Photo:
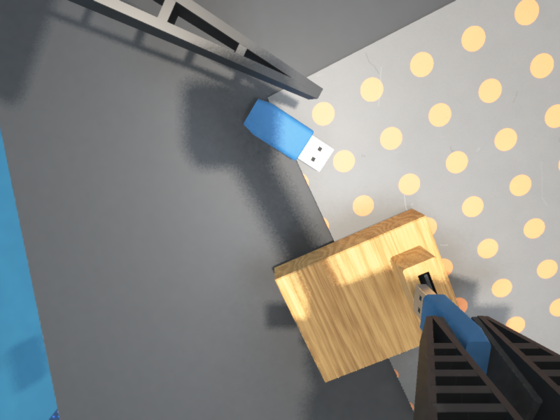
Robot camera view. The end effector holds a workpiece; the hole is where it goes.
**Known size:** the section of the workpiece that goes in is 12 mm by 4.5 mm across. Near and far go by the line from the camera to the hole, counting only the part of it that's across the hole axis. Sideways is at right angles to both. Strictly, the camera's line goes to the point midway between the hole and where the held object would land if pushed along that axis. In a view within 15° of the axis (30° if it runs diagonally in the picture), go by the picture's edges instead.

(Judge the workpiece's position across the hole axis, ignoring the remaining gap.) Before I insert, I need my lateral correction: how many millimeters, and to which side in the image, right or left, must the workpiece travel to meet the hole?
5.7 mm, right
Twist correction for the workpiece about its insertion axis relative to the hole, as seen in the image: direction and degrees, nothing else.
counterclockwise 25°
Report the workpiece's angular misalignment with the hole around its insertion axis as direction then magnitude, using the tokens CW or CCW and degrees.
CW 25
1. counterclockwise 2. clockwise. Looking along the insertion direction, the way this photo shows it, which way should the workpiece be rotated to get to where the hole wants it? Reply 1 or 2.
1
